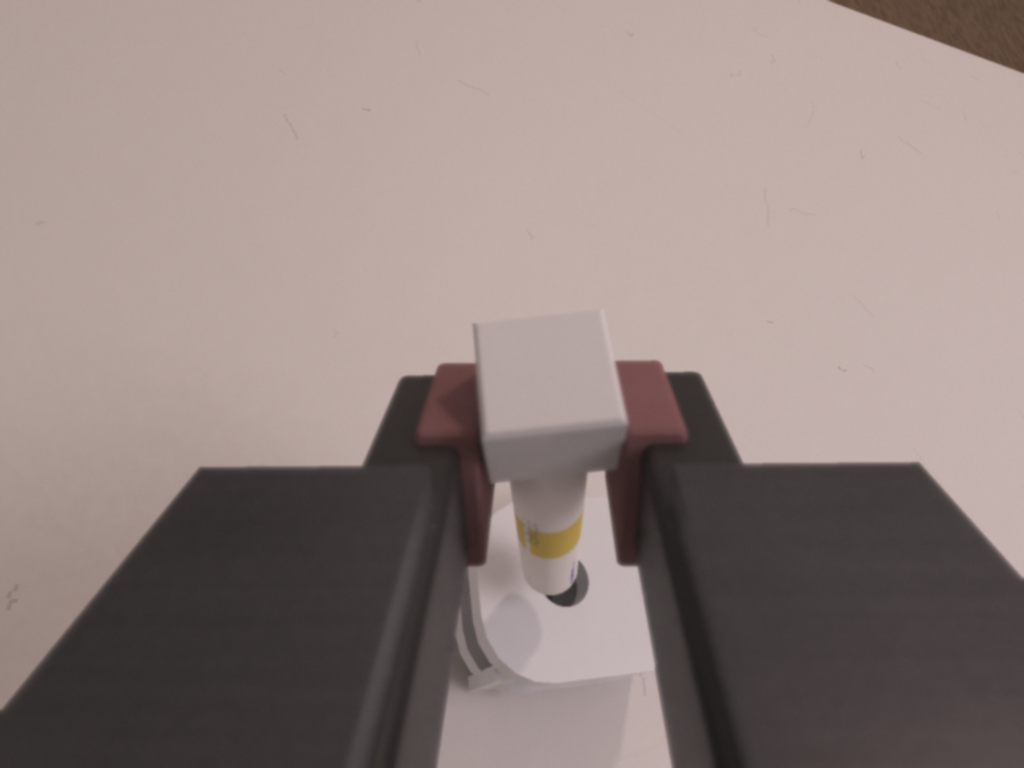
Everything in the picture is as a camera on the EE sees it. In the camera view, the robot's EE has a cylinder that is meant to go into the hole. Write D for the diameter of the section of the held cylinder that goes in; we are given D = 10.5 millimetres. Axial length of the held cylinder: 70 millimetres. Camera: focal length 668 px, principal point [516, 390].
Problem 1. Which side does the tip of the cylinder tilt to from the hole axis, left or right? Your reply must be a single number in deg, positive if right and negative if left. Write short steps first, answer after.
Tip at [549, 567]
50 mm back along its center line: [547, 455]
If it were straight, that would be at [686, 470]
The difference has a component of 128.0 px left
At about 7.19 px/mm, that's 128.0 / 7.19 = 17.8 mm
Its tail end leans asin(17.8 / 50) = 21° that way, so its tip points right
So: 21

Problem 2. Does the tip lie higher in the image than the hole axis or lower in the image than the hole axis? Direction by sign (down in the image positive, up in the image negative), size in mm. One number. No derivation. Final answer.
0.6

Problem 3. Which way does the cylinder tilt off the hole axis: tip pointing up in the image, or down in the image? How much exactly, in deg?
1 deg down
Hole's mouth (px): [563, 579]
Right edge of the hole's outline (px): [588, 581]
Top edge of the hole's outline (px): [563, 552]
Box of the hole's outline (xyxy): [538, 552, 588, 607]
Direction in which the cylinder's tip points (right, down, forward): [0.05, 0.51, 0.86]
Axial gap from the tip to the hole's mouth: 10.0 mm
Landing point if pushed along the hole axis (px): [532, 579]
